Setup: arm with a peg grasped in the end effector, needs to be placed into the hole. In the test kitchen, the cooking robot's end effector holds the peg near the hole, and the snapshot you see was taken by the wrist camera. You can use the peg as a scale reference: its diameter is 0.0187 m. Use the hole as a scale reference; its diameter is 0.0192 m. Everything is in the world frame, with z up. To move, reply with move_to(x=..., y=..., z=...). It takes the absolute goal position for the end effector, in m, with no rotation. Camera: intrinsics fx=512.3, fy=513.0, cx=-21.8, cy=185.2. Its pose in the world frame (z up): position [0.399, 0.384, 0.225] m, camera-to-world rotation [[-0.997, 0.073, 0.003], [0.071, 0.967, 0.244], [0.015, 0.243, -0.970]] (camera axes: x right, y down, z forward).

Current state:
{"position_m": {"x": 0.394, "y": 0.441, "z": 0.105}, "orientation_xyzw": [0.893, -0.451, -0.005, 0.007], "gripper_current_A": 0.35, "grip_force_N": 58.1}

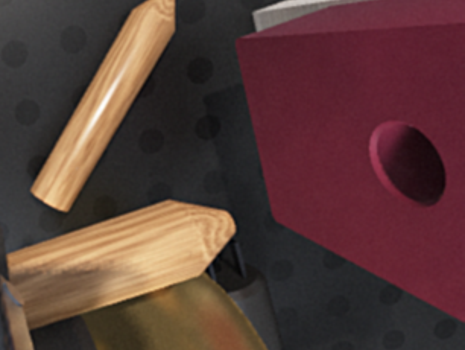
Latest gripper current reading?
0.35 A
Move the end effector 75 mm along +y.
move_to(x=0.394, y=0.516, z=0.105)
